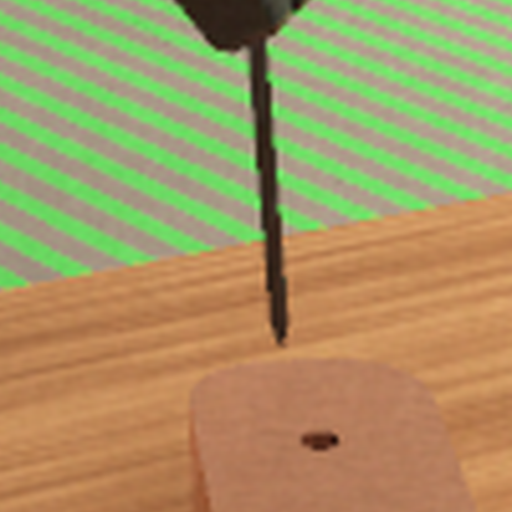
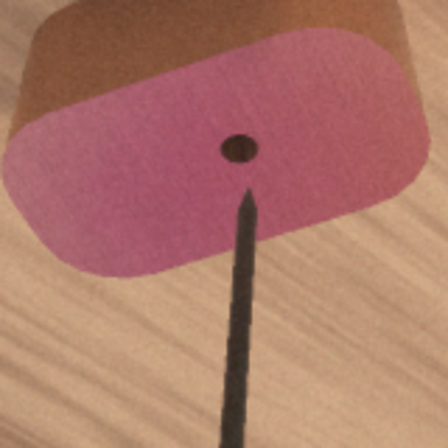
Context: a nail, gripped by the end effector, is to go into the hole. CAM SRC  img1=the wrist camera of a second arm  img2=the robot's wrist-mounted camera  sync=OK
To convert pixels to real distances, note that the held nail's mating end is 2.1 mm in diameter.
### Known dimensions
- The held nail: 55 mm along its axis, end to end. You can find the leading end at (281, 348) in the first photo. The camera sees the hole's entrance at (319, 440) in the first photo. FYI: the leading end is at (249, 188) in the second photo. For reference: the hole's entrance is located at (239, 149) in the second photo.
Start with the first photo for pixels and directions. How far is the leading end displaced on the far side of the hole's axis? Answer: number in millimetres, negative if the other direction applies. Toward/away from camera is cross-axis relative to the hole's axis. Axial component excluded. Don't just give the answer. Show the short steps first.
The first photo: leading end at (281, 348), hole at (319, 440)
The second photo: leading end at (249, 188), hole at (239, 149)
Let g be the gap along the axis, d the offset away from the first photo's camera, and s the offset to the right in the first photo
s ≈ -4.3 mm
In the first photo it looks 10.3 mm out along the axis: 0.89 g + 0.46 d = 10.3
In the second photo it looks 1.0 mm across the axis (right is positive): 0.96 d + 0.26 s = 1.0
Solving: g = 10.4 mm, d = 2.2 mm
Answer: 2.2
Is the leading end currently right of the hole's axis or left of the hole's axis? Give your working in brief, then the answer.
Leading end at (281, 348), hole at (319, 440)
Gap along the axis ≈ 10.5 mm
Pushed straight in, it lands at (281, 431)
Its miss has a component of 37.5 px left
Scale that way ≈ 8.66 px/mm
Offset = 37.5 / 8.66 = 4.3 mm
Answer: Left
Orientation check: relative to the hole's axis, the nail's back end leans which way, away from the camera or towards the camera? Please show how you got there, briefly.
If it were straight, the nail would be seen about 65° from end-on
It's seen about 62° from end-on
Its back end leans 65 - 62 = 3° towards the camera, so its leading end points away from the camera
Answer: Towards
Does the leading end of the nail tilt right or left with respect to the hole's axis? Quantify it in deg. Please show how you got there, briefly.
Leading end at (281, 348)
30 mm back along its center line: (261, 97)
If it were straight, that would be at (280, 92)
The difference has a component of 19.4 px left
At about 9.45 px/mm, that's 19.4 / 9.45 = 2.1 mm
Its back end leans asin(2.1 / 30) = 4° that way, so its leading end points right
Answer: Right, 4 degrees
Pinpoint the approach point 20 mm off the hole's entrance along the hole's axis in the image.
(320, 279)
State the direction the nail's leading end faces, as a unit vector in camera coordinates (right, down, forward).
[-0.01, 0.79, 0.62]
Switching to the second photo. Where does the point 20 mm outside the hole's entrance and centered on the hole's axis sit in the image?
(241, 295)
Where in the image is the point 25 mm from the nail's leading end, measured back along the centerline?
(234, 400)
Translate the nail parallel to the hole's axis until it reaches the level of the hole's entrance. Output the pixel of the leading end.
(247, 118)
